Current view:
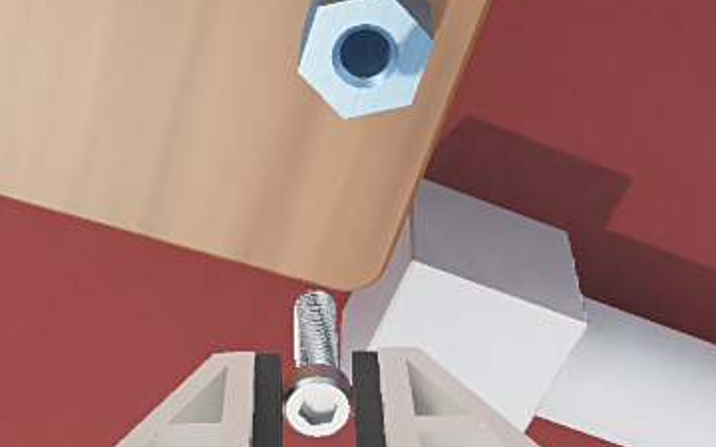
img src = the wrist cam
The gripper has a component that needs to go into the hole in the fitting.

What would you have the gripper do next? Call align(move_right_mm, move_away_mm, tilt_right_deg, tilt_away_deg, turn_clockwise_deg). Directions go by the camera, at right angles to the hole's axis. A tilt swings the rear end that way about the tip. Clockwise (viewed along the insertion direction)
align(4.3, -13.2, -2, 2, 0)
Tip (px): [314, 307]
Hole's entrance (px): [365, 56]
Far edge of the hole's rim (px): [364, 81]
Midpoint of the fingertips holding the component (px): [316, 373]
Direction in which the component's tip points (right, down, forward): [0.03, -0.56, 0.83]
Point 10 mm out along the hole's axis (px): [365, 93]
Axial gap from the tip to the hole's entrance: 30.6 mm
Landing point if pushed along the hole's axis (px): [322, 167]
